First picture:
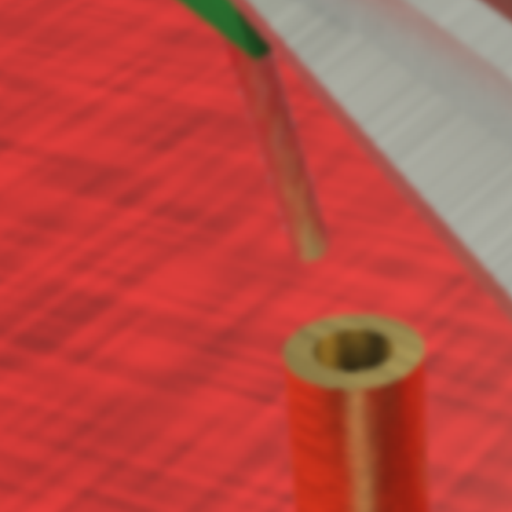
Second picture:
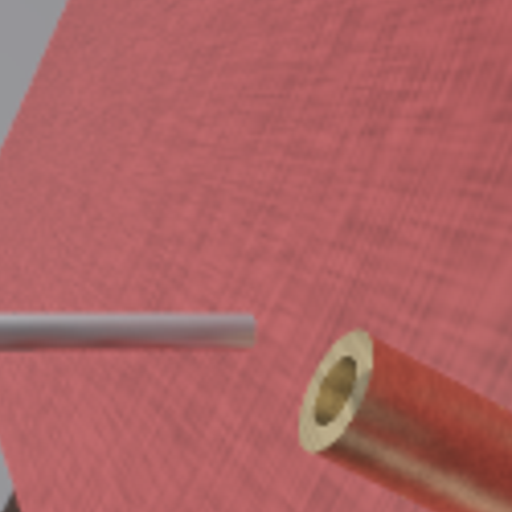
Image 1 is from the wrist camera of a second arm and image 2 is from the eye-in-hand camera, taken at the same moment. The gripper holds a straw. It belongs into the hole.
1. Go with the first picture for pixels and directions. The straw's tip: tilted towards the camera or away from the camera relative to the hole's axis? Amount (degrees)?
Away, 23°
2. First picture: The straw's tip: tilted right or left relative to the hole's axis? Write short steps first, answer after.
Tip at [310, 244]
20 mm back along its center line: [270, 117]
If it were straight, that would be at [298, 63]
The difference has a component of 30.2 px left
At about 10.48 px/mm, that's 30.2 / 10.48 = 2.9 mm
Its tail end leans asin(2.9 / 20) = 8° that way, so its tip points right
Answer: Right
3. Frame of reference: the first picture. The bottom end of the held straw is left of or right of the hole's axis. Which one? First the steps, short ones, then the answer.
Tip at [310, 244], hole at [353, 350]
Gap along the axis ≈ 10.3 mm
Pushed straight in, it lands at [315, 331]
Its miss has a component of 36.6 px left
Scale that way ≈ 9.72 px/mm
Offset = 36.6 / 9.72 = 3.8 mm
Answer: Left
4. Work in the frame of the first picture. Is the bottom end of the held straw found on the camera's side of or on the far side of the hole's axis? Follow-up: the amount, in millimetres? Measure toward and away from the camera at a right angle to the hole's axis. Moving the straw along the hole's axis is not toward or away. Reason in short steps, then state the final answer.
The first picture: tip at [310, 244], hole at [353, 350]
The second picture: tip at [249, 331], hole at [334, 390]
Let g be the gap along the axis, d the offset away from the first picture's camera, and s the offset to the right in the first picture
s ≈ -3.8 mm
In the first picture it looks 10.9 mm out along the axis: 0.85 g + 0.53 d = 10.9
In the second picture it looks -1.6 mm across the axis (down is positive): -0.86 d - 0.51 s = -1.6
Solving: g = 10.3 mm, d = 4.1 mm
Answer: Far side, 4.1 mm
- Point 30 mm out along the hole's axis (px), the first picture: [339, 82]
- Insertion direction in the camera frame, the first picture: [0.04, 0.82, 0.57]
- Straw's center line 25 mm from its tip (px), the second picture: [33, 331]
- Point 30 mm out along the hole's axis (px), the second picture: [99, 275]
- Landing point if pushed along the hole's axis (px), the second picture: [323, 369]
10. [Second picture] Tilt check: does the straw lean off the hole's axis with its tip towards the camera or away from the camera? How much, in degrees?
Away, 5°
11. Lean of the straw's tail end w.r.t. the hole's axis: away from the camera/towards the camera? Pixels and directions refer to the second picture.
Towards
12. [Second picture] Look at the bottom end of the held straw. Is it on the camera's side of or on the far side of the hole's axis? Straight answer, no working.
Far side
